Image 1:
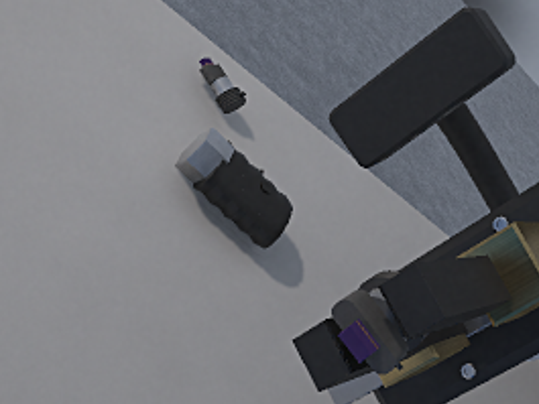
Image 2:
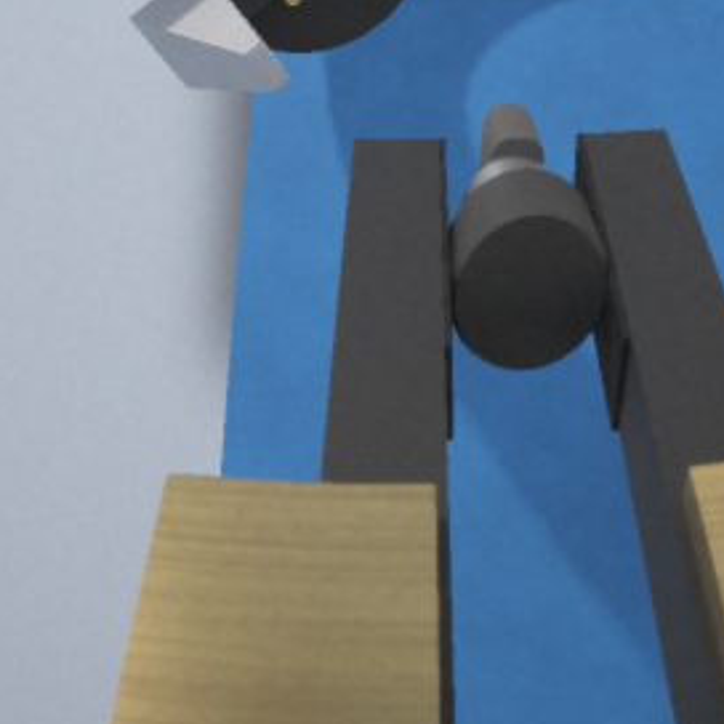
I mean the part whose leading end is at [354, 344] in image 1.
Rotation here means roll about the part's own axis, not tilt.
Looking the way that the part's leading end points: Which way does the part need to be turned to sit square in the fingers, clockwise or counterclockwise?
Counterclockwise
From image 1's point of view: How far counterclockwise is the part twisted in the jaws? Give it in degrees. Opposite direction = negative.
6
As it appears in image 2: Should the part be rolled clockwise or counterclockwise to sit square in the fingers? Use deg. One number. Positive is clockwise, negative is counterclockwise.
-6
